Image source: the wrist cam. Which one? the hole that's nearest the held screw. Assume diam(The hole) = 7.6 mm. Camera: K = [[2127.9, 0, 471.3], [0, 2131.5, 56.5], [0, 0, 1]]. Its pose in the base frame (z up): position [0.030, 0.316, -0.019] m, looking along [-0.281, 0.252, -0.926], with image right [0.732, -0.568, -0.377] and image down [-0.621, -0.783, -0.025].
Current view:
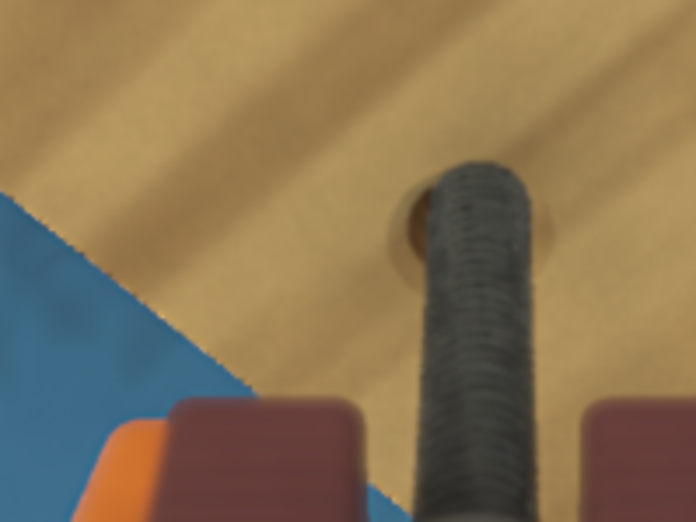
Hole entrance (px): (470, 238)
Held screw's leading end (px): (480, 201)
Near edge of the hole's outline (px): (464, 184)
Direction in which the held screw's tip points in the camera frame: [0.01, -0.47, 0.88]
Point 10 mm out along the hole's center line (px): (481, 335)
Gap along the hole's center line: 2.7 mm
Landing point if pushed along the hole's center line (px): (477, 177)
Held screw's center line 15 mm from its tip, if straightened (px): (498, 355)
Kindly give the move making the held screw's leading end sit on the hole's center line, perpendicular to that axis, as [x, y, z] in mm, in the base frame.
[-3.2, -2.2, -1.8]
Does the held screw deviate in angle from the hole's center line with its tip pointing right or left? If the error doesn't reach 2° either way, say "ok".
Right
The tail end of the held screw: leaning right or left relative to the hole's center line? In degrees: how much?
4.0° left
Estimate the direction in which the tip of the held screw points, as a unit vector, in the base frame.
[0.05, 0.59, -0.81]
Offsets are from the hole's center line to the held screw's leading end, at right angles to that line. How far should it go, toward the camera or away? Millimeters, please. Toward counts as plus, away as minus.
-4.2 mm
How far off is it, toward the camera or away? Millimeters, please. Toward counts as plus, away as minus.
+4.2 mm
